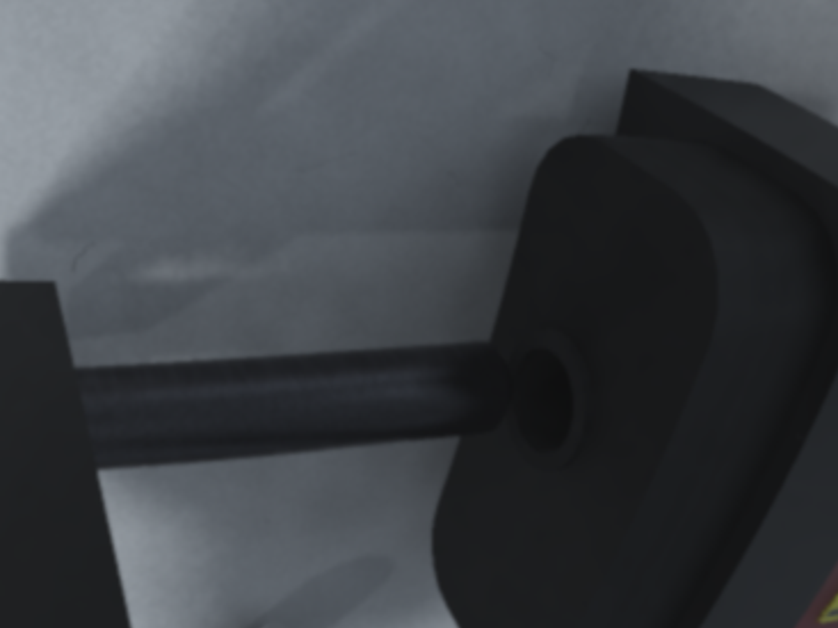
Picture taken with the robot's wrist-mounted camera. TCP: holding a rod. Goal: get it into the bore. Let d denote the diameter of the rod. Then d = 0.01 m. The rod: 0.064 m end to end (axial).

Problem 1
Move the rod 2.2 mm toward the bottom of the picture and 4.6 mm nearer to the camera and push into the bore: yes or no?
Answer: Yes. It's already straight, so go ahead.
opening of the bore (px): [541, 400]
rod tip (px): [496, 385]
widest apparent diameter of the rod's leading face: 60 px
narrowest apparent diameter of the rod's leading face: 32 px
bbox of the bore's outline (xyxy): [513, 347, 573, 454]
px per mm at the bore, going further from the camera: 5.4
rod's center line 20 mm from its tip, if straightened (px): [333, 400]
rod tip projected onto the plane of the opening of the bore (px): [516, 383]
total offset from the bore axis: 5.1 mm
